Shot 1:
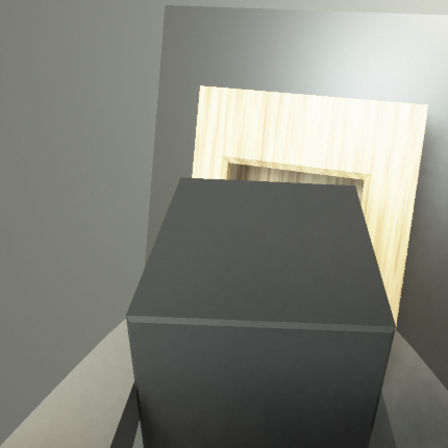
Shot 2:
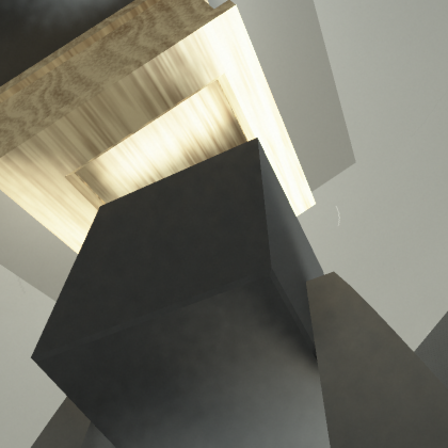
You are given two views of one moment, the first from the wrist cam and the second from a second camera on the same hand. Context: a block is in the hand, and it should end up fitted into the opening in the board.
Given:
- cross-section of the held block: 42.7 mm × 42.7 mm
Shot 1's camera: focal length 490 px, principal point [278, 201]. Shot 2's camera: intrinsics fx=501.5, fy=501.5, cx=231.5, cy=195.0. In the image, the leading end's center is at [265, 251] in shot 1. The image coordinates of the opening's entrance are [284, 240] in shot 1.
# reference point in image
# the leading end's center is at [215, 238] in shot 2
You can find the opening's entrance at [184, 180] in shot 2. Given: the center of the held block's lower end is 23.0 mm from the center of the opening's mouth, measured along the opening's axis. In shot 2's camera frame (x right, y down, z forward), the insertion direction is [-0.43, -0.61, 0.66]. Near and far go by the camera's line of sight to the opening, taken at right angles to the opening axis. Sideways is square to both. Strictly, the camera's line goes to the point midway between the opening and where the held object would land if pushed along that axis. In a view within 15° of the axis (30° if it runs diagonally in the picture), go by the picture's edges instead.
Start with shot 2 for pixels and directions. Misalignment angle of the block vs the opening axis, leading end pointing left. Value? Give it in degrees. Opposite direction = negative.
-19

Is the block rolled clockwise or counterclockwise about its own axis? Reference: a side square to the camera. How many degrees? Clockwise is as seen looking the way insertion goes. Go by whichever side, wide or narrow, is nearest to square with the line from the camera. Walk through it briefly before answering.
Across its leading end, its midline runs from [146, 266] to [290, 208]
Square to the camera, that would run from [135, 234] to [295, 242]
So it's rolled about 29° counterclockwise
Answer: counterclockwise, 29°

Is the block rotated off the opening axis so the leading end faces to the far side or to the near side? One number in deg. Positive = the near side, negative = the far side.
-22

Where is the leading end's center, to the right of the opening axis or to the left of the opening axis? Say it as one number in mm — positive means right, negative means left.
-1.0

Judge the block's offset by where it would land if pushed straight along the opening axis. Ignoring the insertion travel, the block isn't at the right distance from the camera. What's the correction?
Bring it closer to the camera.

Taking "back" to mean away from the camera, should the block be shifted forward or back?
forward
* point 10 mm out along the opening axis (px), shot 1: [274, 246]
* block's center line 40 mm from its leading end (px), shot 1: [259, 370]
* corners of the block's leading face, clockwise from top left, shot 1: [184, 178], [351, 186], [333, 313], [190, 307]
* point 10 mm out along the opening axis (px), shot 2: [198, 202]
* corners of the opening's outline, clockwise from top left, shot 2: [75, 177], [220, 82], [270, 183], [155, 259]
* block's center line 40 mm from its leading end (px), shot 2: [209, 358]
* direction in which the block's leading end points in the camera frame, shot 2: [0.00, -0.49, 0.87]
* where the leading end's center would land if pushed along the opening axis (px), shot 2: [183, 184]
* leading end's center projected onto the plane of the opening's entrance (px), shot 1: [287, 237]

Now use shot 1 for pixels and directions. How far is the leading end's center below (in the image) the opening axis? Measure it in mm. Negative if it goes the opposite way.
-0.2

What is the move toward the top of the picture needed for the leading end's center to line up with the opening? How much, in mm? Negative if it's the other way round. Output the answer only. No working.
-0.2
